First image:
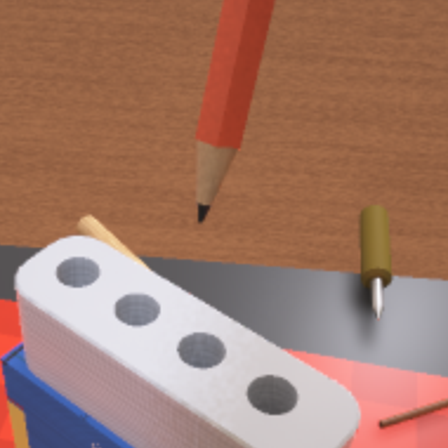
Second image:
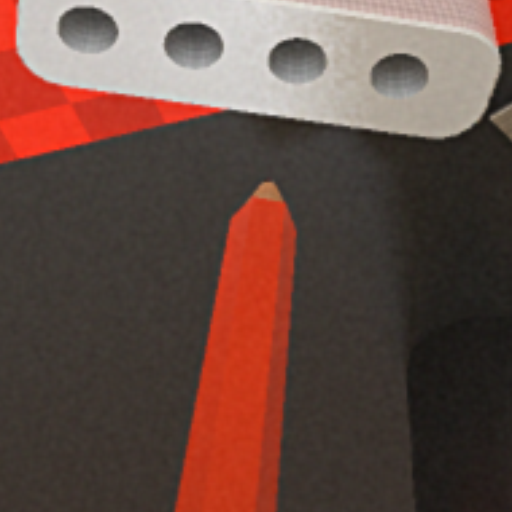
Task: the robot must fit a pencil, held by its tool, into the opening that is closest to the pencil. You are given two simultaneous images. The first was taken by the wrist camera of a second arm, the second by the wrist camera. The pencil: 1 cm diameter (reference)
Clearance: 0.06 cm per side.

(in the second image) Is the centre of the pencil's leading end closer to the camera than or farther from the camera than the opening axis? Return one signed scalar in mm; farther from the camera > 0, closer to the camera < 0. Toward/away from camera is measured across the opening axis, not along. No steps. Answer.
-2.1
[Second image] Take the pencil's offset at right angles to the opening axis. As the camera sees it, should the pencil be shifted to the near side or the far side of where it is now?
the far side
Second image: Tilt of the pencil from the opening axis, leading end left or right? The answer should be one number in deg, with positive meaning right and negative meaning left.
2
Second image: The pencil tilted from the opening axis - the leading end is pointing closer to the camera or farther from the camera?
farther
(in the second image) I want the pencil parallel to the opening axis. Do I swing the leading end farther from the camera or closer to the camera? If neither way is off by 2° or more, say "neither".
closer
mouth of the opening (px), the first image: (201, 350)
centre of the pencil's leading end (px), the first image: (200, 222)
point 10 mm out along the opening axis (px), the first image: (205, 319)
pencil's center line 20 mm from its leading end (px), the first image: (222, 122)
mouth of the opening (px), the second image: (297, 61)
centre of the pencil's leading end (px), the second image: (269, 179)
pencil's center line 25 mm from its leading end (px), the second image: (260, 251)
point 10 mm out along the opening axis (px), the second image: (297, 96)
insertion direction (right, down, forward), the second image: [0.00, -0.59, 0.81]
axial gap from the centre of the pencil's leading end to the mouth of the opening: 33.7 mm
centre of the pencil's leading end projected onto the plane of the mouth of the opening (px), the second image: (274, 52)
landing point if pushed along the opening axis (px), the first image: (189, 336)
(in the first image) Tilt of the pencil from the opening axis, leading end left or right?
left
